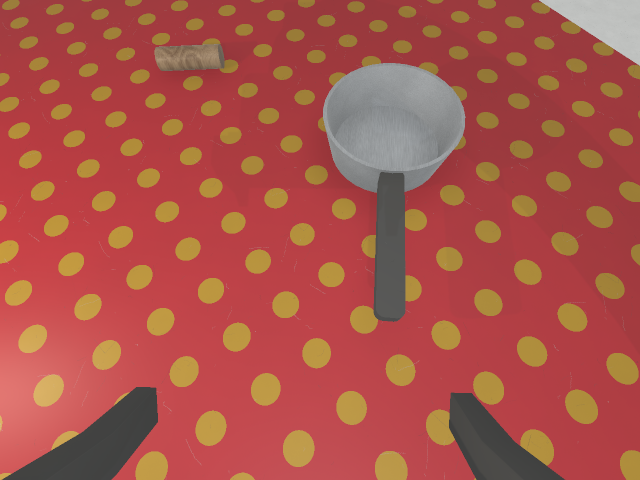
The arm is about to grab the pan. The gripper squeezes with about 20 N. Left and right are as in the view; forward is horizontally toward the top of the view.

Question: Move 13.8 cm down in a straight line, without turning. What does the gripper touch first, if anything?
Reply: Nothing
